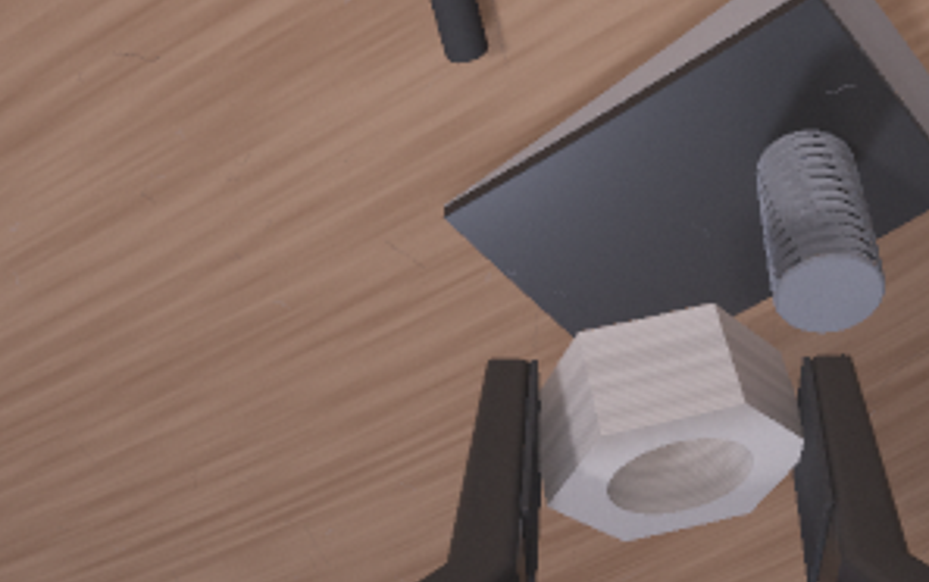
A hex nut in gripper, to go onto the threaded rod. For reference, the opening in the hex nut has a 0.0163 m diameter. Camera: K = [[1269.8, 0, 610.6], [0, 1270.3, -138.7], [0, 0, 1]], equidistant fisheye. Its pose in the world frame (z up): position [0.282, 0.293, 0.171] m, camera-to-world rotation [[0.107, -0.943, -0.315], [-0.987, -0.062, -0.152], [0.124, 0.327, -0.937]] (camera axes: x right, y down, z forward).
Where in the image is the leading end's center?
(654, 379)
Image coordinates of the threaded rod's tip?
(830, 296)
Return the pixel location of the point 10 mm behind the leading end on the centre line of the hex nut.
(674, 450)
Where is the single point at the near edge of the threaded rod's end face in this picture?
(828, 258)
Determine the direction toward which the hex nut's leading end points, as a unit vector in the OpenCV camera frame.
[-0.19, -0.53, 0.82]
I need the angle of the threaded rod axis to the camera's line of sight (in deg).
45°
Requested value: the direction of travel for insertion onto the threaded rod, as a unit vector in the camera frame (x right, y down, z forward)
[0.00, -0.42, 0.91]
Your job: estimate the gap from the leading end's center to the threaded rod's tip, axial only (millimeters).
25 mm
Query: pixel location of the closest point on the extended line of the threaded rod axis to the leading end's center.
(857, 436)
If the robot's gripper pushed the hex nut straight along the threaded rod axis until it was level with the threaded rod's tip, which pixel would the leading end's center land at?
(649, 235)
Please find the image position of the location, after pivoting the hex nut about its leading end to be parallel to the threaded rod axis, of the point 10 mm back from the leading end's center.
(657, 445)
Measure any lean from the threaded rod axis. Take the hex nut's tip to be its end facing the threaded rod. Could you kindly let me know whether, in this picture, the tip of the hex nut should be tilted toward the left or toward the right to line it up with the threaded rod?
The tip should be tilted toward the right.
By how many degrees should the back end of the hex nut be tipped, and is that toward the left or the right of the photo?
10°, toward the left.
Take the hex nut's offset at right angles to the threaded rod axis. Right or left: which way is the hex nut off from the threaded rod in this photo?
It's off to the left.
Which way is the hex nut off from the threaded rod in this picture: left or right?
left
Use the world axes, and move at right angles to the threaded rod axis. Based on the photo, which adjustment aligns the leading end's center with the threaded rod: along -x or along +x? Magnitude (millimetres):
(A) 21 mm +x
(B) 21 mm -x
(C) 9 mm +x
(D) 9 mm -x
D
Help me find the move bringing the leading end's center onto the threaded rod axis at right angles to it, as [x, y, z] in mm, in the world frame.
[-9.1, -26.1, 2.0]
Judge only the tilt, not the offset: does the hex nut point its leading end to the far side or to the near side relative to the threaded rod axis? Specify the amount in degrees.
near side, 10°
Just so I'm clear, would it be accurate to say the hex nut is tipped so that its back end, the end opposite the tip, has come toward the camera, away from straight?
No
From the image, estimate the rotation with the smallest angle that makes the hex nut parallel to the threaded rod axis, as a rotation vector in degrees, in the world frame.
[-12, 7, -2]
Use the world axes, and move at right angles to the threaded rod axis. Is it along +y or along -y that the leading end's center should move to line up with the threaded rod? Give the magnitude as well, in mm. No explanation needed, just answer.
-y, 26 mm
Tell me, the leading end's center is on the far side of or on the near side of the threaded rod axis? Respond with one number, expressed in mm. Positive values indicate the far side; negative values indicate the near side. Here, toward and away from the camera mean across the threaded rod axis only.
-16
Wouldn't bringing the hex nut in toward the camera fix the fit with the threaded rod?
No
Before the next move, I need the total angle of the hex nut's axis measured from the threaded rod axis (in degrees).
14°
